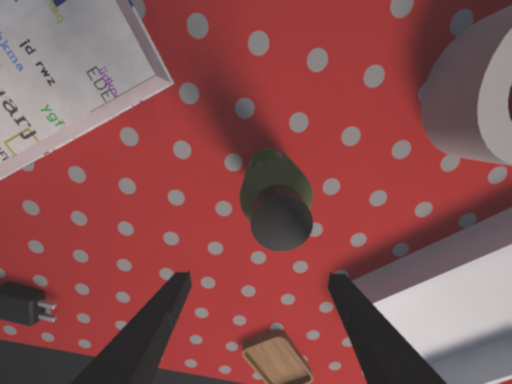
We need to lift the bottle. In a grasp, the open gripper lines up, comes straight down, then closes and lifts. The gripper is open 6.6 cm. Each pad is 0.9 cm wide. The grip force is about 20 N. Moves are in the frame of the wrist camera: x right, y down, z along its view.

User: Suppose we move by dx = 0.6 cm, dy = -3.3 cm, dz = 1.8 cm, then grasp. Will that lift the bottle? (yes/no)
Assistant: yes

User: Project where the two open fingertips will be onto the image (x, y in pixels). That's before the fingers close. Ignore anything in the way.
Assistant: (210, 207) and (327, 207)

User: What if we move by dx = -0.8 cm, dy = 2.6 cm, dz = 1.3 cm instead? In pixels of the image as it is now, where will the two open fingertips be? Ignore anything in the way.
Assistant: (184, 315) and (304, 317)

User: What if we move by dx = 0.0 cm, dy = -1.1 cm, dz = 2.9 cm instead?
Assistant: (206, 241) and (311, 242)

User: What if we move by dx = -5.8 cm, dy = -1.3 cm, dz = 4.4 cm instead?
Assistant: (128, 232) and (222, 233)

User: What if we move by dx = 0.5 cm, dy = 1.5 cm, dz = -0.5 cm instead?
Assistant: (197, 314) and (342, 316)
